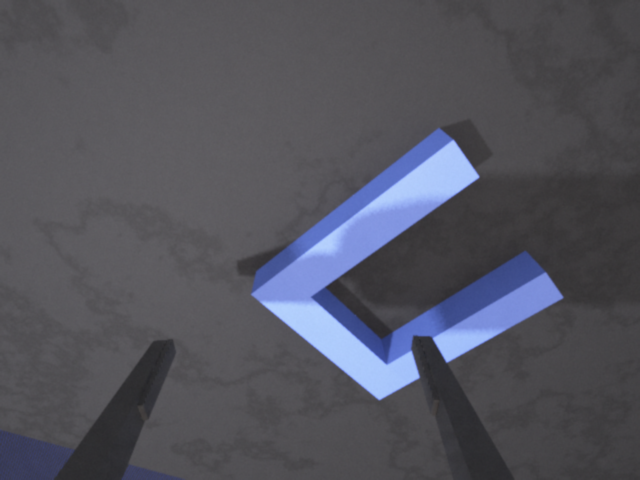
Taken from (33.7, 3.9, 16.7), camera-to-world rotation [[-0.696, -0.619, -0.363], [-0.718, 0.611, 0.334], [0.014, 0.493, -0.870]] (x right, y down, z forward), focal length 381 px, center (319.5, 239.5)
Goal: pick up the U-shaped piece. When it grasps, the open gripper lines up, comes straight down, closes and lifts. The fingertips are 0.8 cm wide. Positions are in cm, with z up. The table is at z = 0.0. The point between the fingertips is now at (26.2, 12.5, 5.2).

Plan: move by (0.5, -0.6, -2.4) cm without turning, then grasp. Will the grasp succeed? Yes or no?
No

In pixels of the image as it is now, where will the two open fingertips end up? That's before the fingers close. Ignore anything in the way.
(190, 293) and (403, 290)

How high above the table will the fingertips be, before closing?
2.8 cm

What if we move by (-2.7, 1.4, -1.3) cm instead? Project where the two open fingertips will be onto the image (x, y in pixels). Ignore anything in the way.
(214, 370) and (417, 367)

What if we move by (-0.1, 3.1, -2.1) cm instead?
(153, 347) and (353, 344)

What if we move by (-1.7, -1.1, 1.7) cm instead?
(214, 387) and (472, 383)
